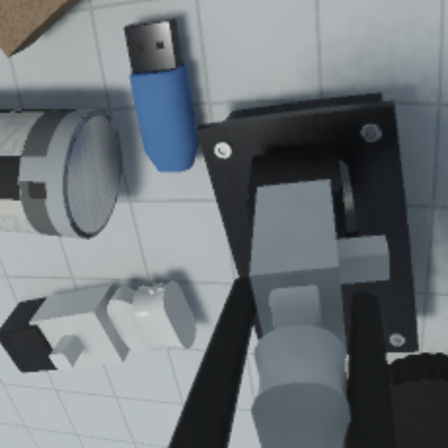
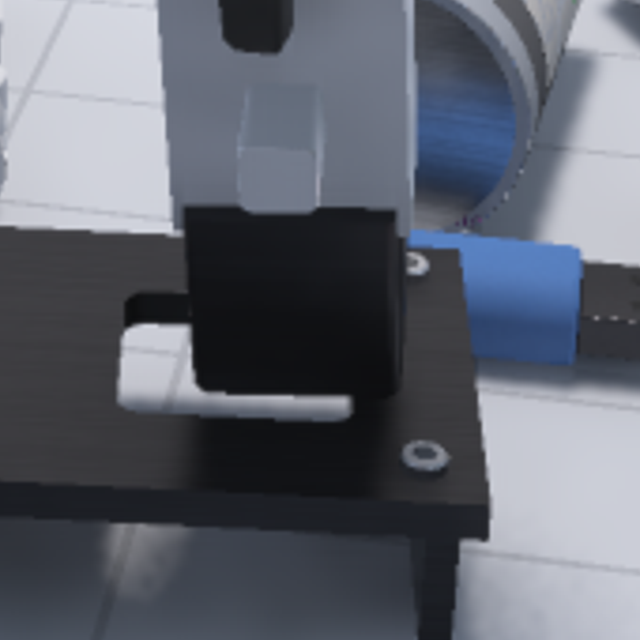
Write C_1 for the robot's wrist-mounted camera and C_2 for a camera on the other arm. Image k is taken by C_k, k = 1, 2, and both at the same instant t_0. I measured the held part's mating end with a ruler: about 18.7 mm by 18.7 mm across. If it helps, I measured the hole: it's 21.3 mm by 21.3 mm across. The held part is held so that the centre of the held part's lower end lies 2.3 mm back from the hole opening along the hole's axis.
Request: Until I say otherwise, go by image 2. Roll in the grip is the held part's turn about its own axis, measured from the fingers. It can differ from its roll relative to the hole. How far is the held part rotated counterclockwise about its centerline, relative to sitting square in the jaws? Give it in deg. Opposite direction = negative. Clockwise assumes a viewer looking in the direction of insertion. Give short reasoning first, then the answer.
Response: Across its leading end, its midline runs from (208, 329) to (400, 334)
Square in the fingers, that would run from (212, 316) to (397, 347)
So it's rolled about 12° counterclockwise
Answer: +12
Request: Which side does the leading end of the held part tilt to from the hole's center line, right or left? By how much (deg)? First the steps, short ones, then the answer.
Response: Leading end at (303, 331)
30 mm back along its center line: (291, 62)
If it were straight, that would be at (322, 36)
The difference has a component of 29.4 px left
At about 11.35 px/mm, that's 29.4 / 11.35 = 2.6 mm
Its rear end leans asin(2.6 / 30) = 5° that way, so its leading end points right
Answer: right, 5°
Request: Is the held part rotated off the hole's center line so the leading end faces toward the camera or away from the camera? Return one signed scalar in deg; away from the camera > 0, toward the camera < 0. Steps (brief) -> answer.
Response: Leading end at (303, 331)
30 mm back along its center line: (291, 62)
If it were straight, that would be at (322, 36)
The difference has a component of 23.5 px toward the camera
At about 4.82 px/mm, that's 23.5 / 4.82 = 4.9 mm
Its rear end leans asin(4.9 / 30) = 9° that way, so its leading end points away from the camera
Answer: +9
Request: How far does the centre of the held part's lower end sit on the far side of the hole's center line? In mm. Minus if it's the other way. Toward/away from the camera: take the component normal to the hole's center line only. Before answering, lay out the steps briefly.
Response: Image 2: leading end at (303, 331), hole at (235, 354)
Image 1: leading end at (298, 185), hole at (308, 204)
Let g be the gap along the axis, d the offset away from image 2's camera, and s the offset to the right in image 2
s ≈ 6.2 mm
In image 2 it looks 2.4 mm out along the axis: 0.86 g + 0.51 d - 0.01 s = 2.4
In image 1 it looks -3.3 mm across the axis (right is positive): -0.91 d - 0.41 s = -3.3
Solving: g = 2.4 mm, d = 0.8 mm
Answer: +0.8
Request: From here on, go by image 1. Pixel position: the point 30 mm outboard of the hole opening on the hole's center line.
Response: (284, 278)
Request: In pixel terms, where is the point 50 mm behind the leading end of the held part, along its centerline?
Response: (302, 344)
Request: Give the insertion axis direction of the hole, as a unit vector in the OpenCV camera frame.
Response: [0.15, -0.65, 0.75]
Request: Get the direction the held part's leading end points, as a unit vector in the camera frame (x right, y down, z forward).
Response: [-0.03, -0.70, 0.71]
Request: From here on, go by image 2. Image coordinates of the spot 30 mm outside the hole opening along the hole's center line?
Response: (251, 59)
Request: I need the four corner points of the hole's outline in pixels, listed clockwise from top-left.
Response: (125, 290), (347, 301), (353, 422), (114, 410)
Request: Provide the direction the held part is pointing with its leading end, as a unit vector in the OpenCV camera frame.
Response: [0.05, 0.88, 0.48]
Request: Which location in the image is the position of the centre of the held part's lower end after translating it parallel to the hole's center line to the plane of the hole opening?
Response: (302, 353)
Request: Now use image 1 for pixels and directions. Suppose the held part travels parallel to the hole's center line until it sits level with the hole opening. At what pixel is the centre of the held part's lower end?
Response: (300, 181)
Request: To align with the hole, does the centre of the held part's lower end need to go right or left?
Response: right
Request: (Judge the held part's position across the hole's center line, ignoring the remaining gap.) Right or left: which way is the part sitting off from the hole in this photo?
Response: left
